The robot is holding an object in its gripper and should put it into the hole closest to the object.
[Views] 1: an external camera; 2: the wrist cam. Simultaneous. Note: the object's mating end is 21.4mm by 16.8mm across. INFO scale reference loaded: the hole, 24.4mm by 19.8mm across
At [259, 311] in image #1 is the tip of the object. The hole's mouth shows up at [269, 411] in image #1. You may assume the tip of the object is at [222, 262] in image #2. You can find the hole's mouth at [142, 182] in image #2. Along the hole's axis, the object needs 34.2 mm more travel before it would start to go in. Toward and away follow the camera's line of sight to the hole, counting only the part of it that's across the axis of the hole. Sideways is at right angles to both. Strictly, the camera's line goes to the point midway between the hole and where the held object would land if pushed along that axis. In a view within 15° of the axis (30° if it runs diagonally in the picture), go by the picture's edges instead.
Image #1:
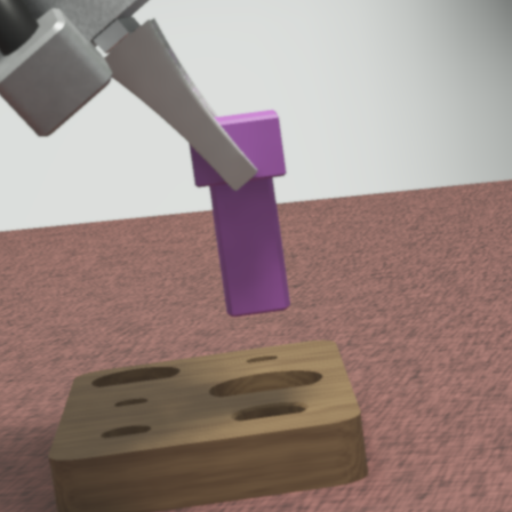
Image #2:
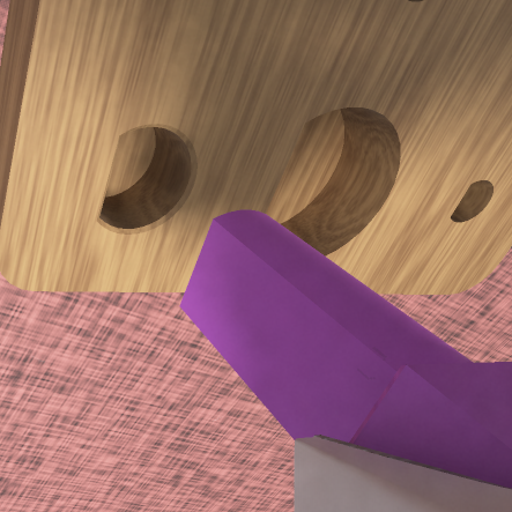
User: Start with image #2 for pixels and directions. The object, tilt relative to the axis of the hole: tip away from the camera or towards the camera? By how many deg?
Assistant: 0 degrees
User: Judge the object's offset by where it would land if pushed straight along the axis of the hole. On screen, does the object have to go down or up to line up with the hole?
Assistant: Up
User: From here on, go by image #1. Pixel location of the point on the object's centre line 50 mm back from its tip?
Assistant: [238, 162]
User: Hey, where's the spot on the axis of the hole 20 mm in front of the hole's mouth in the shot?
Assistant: [261, 353]
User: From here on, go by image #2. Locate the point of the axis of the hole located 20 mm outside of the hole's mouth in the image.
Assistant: [185, 221]
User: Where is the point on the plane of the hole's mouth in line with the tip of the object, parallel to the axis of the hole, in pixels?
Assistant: [141, 186]
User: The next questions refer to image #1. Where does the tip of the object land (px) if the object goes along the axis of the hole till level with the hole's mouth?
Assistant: [272, 411]
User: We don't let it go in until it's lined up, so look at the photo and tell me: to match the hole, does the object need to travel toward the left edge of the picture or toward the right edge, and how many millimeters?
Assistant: Toward the left edge, 1.0 mm
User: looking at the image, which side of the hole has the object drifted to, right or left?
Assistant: right
